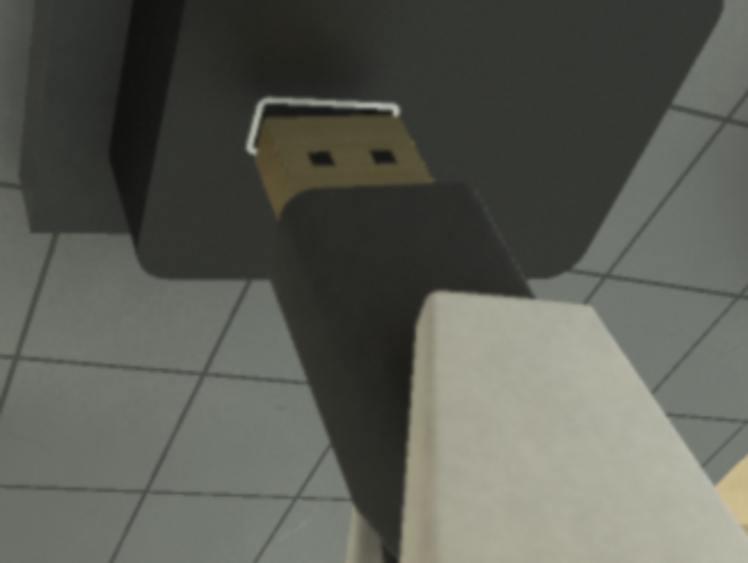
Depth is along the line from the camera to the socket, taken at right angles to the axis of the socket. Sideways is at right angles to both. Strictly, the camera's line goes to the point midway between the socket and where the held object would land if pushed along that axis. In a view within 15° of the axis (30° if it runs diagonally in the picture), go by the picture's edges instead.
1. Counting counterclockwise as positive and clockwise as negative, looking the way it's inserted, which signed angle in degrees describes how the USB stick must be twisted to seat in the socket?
-4°
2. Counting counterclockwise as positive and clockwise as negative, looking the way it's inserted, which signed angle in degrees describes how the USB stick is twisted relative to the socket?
4°
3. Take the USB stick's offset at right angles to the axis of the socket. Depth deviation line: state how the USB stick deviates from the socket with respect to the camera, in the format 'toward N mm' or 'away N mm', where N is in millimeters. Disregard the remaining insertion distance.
toward 2.7 mm
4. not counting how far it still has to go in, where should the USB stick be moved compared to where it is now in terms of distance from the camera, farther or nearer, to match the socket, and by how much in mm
farther, 2.7 mm
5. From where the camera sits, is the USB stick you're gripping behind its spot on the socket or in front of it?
In front
